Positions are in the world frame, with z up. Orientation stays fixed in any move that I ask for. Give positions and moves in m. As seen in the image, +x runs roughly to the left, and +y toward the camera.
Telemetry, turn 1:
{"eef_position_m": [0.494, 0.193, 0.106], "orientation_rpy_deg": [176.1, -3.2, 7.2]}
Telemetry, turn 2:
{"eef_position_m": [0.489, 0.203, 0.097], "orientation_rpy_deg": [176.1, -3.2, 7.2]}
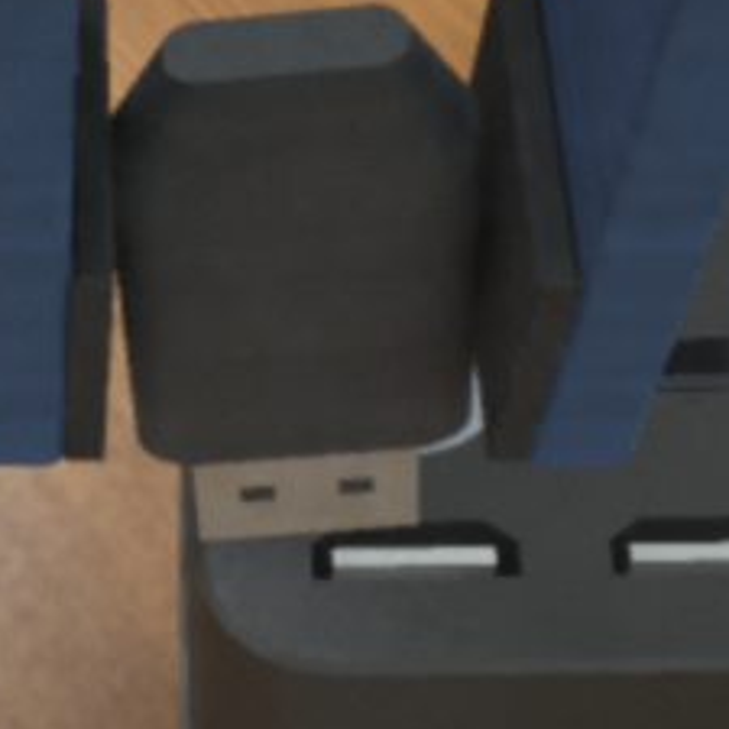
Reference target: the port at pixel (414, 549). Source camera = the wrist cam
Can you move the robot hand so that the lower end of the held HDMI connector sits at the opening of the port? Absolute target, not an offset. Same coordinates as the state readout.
[0.481, 0.198, 0.087]
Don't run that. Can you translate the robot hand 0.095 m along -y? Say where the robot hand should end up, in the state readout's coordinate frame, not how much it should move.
[0.489, 0.108, 0.097]
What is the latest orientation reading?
[176.1, -3.2, 7.2]
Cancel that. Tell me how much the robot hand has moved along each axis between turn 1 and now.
[-0.005, 0.010, -0.009]
